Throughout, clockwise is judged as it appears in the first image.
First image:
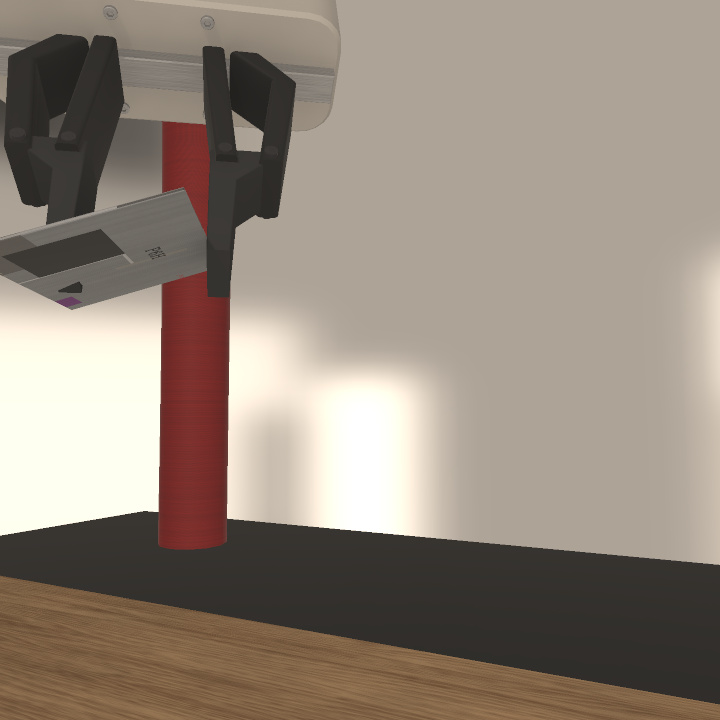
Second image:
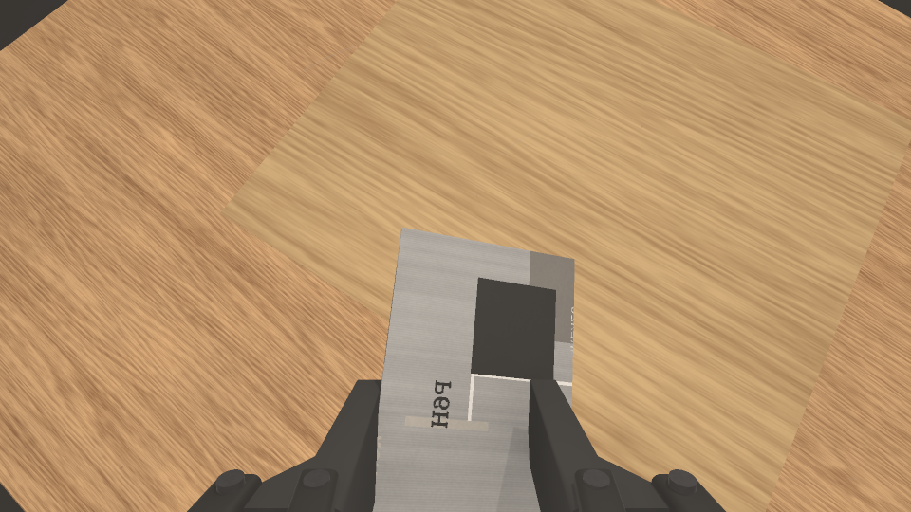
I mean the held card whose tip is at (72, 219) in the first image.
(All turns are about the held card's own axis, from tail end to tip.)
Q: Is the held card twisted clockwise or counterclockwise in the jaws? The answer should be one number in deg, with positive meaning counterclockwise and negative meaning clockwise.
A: 18

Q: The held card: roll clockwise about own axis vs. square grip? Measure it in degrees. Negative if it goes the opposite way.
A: -18

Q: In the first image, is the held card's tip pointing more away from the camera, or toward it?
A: Toward
